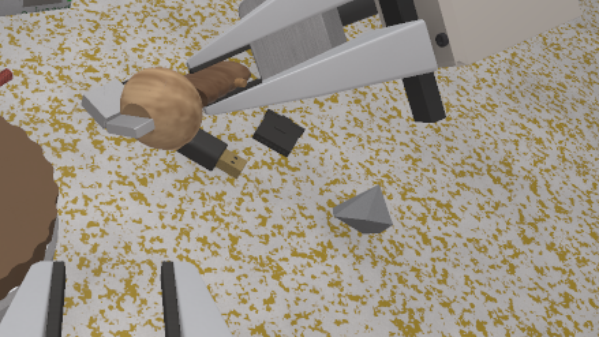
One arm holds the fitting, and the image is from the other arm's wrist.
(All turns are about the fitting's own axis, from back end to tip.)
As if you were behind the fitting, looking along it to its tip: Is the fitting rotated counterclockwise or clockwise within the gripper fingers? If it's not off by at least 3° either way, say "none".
Counterclockwise
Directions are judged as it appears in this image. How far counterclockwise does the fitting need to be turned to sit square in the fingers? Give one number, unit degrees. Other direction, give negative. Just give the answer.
18
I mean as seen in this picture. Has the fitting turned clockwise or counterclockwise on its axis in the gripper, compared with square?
Clockwise
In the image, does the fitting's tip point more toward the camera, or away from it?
Toward
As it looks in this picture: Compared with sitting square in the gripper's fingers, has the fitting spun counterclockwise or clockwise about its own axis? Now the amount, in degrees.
Clockwise, 18°
